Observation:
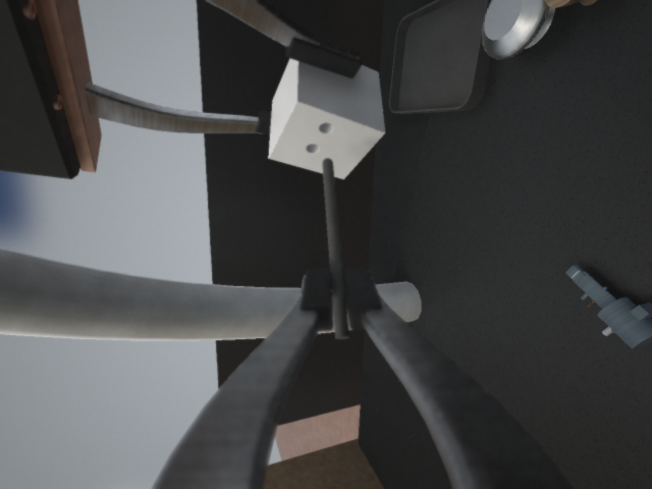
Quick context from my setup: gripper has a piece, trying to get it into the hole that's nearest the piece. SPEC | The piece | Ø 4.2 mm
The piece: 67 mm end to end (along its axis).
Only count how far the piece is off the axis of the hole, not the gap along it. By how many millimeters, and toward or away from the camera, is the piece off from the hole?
3.9 mm away from the camera.
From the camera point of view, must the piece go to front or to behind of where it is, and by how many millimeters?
To front, 3.9 mm
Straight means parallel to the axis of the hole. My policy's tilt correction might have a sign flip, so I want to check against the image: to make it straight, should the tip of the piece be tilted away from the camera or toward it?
The tip should be tilted toward the camera.
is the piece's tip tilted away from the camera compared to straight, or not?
yes
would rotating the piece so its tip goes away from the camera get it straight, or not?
no
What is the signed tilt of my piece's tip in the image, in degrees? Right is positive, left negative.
-3°
